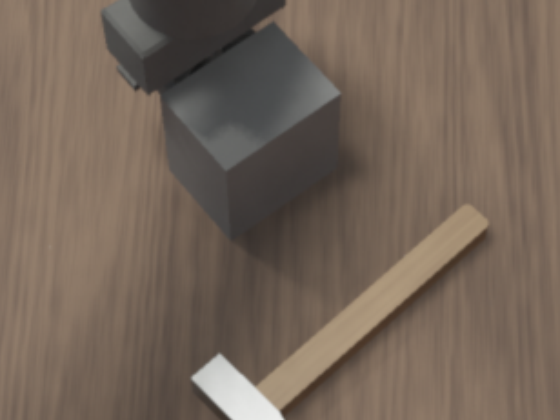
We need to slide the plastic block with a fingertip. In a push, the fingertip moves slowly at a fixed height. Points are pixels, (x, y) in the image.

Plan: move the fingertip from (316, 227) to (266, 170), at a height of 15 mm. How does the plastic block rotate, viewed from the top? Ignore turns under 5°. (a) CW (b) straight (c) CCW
b
